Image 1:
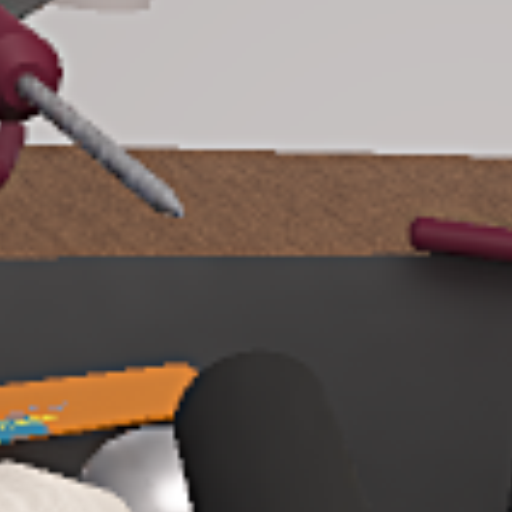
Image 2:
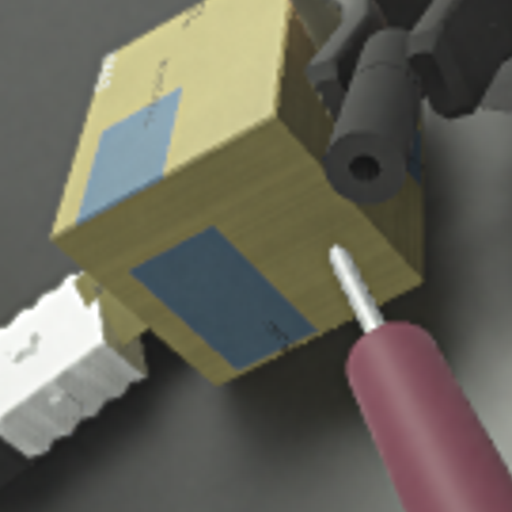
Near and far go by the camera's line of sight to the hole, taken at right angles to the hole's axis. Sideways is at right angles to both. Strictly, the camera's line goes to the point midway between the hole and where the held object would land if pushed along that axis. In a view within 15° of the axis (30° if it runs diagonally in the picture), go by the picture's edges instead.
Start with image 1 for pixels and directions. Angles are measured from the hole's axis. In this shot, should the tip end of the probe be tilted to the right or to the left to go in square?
It should be tilted to the left.

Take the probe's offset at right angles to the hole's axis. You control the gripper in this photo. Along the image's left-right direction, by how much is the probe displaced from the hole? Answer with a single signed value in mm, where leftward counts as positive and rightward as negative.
+0.7 mm

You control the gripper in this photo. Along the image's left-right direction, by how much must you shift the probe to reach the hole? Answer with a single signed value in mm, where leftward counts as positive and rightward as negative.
-0.7 mm

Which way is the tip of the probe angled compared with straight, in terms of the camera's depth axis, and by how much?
Away from the camera, 5°

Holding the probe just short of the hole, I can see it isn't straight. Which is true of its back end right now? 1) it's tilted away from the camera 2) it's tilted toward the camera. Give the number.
2

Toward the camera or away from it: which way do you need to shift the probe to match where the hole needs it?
Away

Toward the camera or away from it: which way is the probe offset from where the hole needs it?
Toward

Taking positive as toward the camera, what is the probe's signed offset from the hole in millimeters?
+2.8 mm
